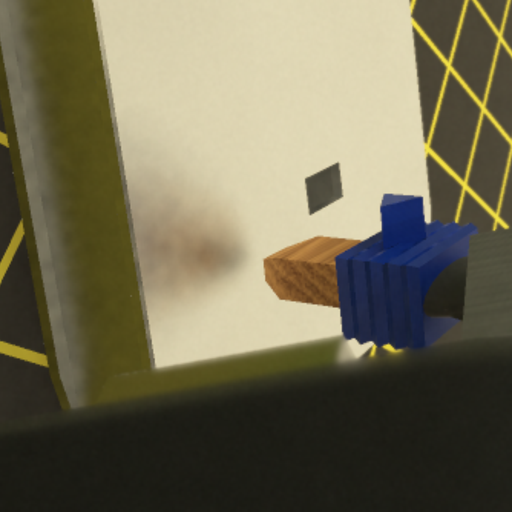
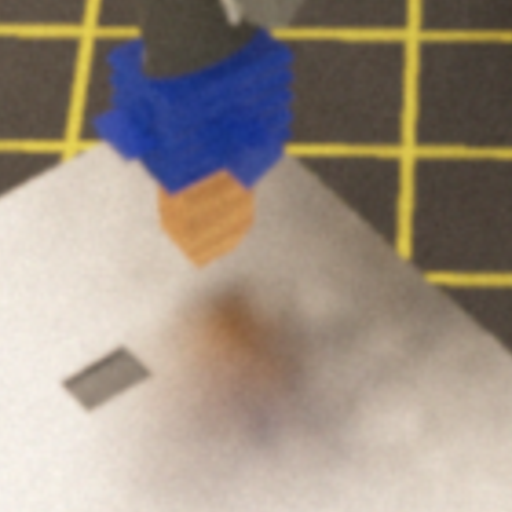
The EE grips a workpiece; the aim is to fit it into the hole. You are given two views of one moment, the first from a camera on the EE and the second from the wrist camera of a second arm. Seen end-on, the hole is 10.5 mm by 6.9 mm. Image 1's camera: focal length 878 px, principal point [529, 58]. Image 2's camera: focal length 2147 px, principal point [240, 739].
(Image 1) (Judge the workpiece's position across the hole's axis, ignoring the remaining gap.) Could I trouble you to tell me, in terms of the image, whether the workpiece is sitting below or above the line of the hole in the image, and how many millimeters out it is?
Below, 13 mm
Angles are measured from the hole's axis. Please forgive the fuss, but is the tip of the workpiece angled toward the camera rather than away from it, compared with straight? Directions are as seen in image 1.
No
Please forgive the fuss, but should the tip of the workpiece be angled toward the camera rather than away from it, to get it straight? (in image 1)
Yes
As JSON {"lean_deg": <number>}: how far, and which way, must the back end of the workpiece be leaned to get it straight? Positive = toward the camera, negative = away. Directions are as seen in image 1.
{"lean_deg": -2}
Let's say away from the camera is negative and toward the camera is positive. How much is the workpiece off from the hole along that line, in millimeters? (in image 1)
+17 mm
